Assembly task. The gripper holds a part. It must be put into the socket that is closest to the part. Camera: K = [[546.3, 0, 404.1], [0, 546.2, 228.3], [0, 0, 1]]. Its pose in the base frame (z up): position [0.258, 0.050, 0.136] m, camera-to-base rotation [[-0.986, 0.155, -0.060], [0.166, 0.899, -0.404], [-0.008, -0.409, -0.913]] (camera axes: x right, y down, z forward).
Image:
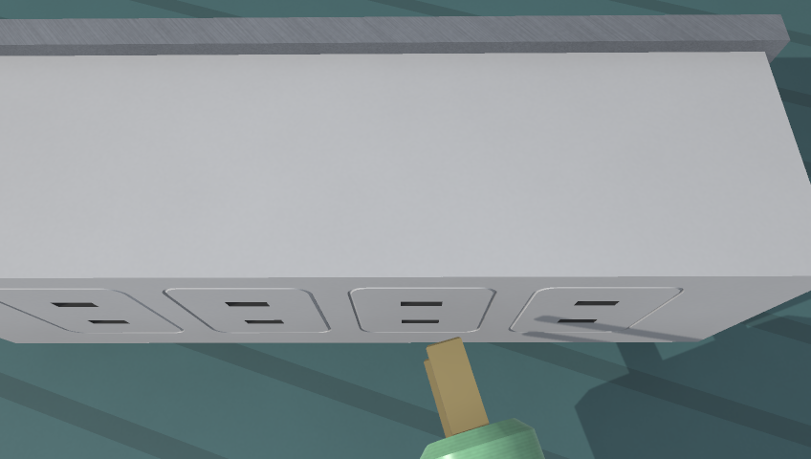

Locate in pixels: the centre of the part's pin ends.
(440, 349)
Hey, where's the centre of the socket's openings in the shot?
(420, 313)
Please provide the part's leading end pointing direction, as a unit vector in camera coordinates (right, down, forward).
[-0.27, -0.88, 0.40]
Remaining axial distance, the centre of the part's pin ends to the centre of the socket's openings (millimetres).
7.3 mm
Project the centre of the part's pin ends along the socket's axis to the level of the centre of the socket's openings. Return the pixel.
(439, 310)
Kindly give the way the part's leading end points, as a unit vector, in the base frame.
[0.11, -0.99, 0.00]
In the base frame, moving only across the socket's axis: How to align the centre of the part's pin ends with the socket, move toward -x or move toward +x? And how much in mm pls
3.5 mm +x
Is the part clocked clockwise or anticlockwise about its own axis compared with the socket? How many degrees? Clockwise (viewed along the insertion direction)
0 degrees
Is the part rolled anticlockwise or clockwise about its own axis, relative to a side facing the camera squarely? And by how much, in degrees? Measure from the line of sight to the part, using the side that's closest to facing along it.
7 degrees clockwise
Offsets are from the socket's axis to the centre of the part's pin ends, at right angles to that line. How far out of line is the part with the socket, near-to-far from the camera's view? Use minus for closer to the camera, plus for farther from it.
-1.5 mm
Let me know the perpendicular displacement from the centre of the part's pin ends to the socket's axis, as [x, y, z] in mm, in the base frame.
[3.5, -0.6, -1.7]
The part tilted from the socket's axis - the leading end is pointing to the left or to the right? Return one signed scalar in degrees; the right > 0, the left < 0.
-16
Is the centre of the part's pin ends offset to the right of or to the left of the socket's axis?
right
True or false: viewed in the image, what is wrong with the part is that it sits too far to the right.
True
